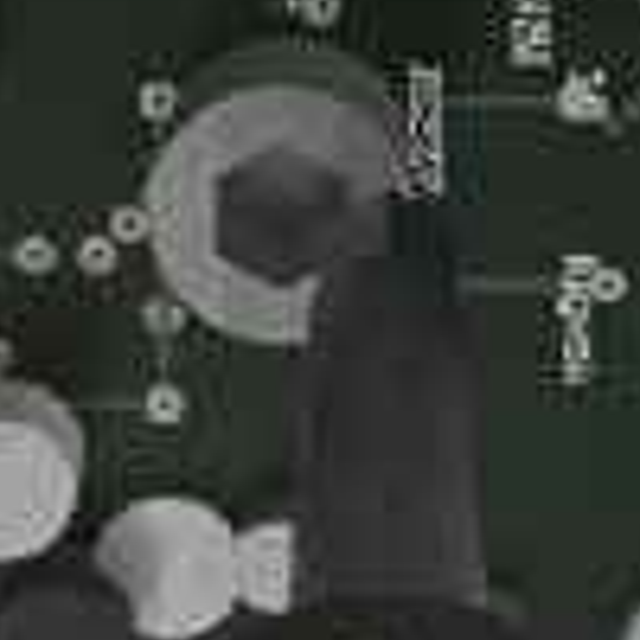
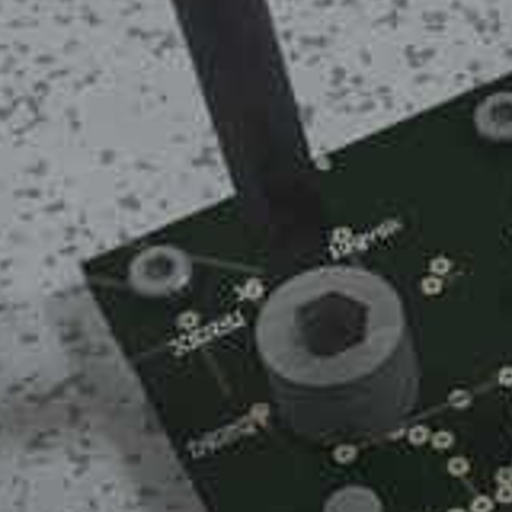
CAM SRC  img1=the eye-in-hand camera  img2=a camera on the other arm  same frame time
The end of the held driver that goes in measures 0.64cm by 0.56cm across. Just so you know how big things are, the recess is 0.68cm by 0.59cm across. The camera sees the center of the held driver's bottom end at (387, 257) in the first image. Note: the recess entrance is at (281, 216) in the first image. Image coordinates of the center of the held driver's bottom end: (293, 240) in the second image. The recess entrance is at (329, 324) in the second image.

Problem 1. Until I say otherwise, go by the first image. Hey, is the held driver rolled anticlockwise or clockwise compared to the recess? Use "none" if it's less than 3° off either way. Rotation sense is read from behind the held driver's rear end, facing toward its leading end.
none
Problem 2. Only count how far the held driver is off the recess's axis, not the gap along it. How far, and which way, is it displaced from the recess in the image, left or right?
4.6 mm right
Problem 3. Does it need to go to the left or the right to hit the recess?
left
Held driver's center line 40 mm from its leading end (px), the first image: (385, 618)
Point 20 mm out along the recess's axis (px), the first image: (267, 363)
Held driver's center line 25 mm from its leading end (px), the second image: (228, 27)
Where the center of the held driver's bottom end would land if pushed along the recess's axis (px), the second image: (307, 284)
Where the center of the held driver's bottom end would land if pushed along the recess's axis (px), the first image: (387, 217)
